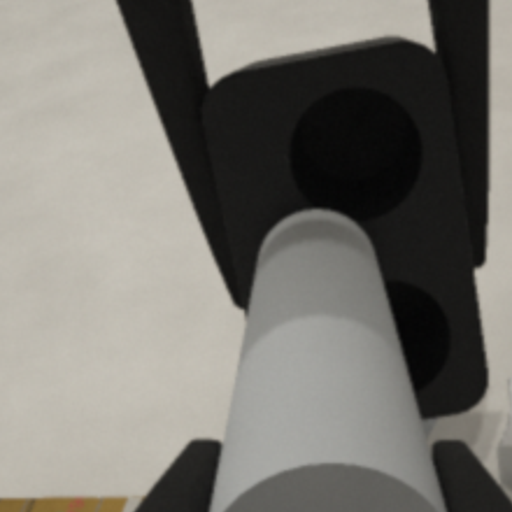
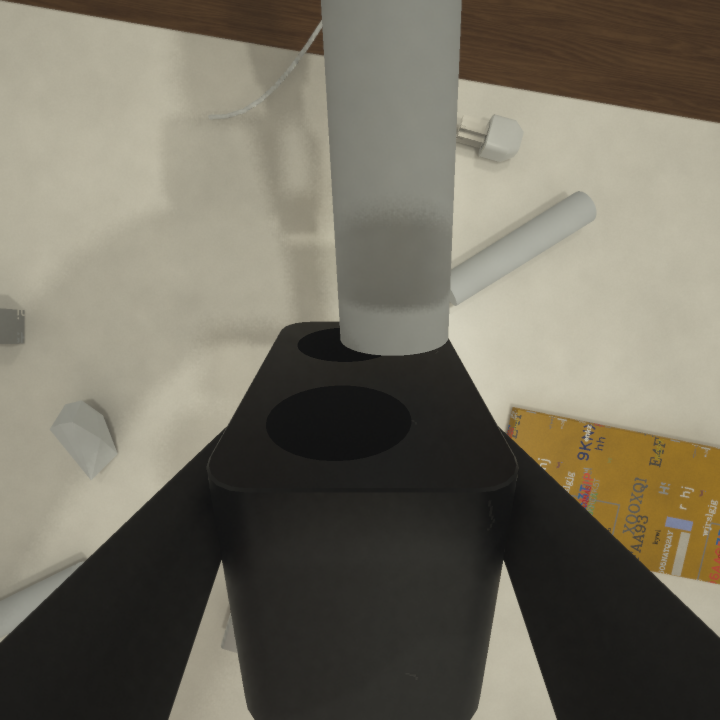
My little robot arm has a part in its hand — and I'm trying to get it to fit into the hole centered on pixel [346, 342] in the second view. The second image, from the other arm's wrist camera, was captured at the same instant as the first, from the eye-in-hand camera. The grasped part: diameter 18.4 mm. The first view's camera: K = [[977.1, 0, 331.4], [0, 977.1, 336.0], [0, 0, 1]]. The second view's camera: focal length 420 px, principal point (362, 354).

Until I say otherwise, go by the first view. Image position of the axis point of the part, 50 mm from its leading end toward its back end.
(322, 386)
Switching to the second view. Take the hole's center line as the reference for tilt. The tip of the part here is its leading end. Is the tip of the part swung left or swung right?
It's swung right.
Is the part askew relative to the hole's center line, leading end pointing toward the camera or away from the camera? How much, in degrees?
toward, 1 deg
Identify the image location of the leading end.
(393, 336)
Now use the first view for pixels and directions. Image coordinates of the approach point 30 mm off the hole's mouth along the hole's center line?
(396, 409)
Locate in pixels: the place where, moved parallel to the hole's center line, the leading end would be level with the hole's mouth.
(318, 257)
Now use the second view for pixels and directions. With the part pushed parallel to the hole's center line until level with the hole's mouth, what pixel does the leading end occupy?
(392, 374)
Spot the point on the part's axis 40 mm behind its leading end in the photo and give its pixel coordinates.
(391, 61)
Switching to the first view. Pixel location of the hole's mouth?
(387, 340)
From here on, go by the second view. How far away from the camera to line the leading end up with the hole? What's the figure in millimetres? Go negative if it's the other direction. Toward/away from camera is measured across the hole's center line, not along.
15.9
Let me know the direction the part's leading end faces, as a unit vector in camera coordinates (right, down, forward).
[0.04, 0.93, 0.36]
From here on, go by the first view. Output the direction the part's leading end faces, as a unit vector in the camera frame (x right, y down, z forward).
[-0.02, -0.32, 0.95]
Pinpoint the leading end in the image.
(317, 268)
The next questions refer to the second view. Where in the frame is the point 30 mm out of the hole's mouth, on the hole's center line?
(344, 192)
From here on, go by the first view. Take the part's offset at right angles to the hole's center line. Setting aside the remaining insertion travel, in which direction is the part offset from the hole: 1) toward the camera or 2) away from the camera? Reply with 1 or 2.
1
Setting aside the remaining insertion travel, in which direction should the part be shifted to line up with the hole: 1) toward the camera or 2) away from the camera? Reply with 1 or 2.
2
